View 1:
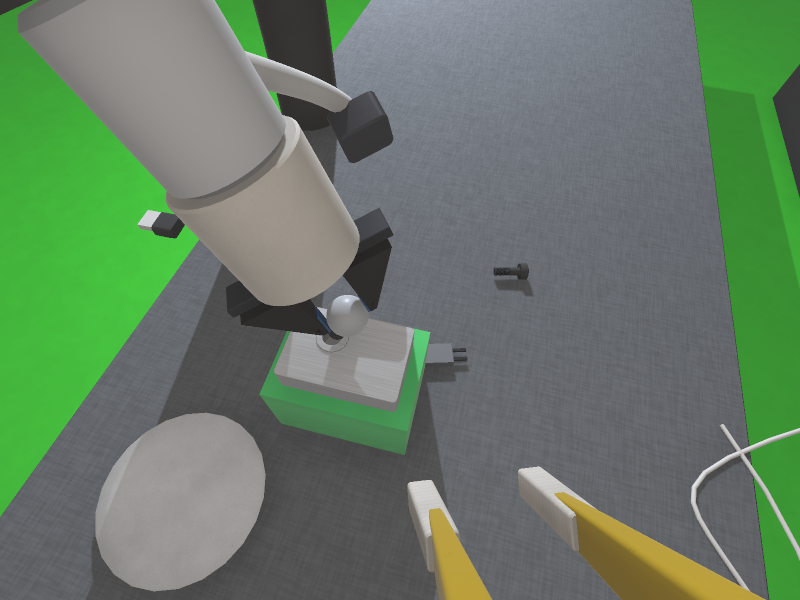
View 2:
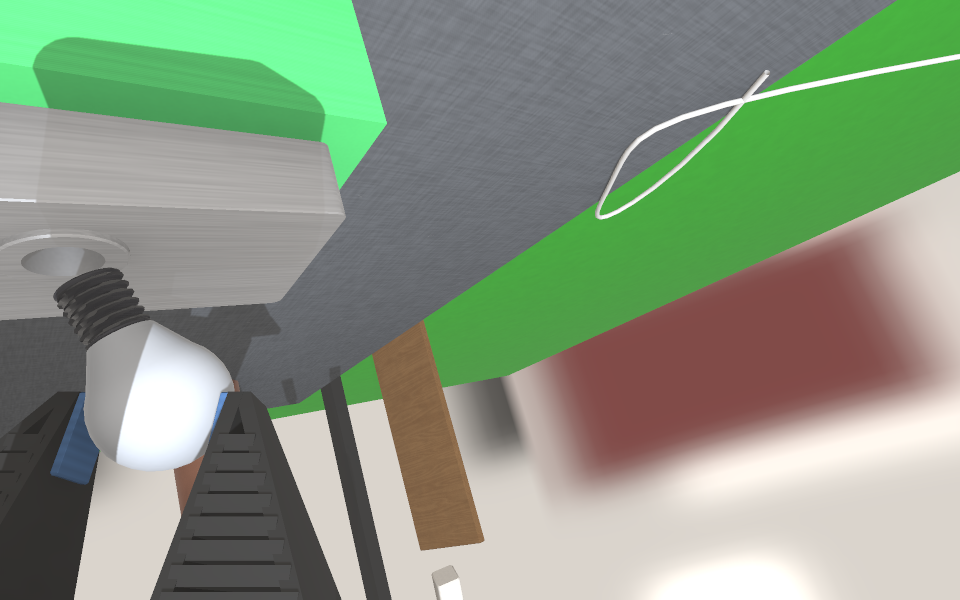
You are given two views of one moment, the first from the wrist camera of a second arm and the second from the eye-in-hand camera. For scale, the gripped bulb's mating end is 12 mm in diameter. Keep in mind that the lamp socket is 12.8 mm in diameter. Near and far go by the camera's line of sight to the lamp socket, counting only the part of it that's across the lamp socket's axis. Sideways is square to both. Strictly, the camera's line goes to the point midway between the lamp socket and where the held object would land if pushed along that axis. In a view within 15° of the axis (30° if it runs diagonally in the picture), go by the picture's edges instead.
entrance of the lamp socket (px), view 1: x=332, y=336
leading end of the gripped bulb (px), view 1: x=336, y=331
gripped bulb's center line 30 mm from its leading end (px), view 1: x=349, y=313
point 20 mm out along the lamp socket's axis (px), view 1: x=328, y=320
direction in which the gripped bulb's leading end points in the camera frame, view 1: [-0.37, 0.40, 0.84]
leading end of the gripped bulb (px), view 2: x=87, y=283
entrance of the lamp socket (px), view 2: x=64, y=262
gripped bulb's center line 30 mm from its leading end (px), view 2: x=173, y=418
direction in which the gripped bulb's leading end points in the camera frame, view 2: [-0.54, -0.84, -0.01]
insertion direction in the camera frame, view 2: [-0.29, -0.92, 0.26]
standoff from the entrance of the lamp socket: 5.2 mm
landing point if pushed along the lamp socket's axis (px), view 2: x=84, y=258
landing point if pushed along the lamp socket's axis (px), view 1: x=337, y=335
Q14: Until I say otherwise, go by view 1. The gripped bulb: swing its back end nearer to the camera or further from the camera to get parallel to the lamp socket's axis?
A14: further
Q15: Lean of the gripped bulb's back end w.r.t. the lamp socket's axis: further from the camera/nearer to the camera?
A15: nearer
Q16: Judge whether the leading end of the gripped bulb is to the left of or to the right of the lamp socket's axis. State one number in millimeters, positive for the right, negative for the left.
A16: 3.4
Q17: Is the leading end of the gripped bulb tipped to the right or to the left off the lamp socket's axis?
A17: left
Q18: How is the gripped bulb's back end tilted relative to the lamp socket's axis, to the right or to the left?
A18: right
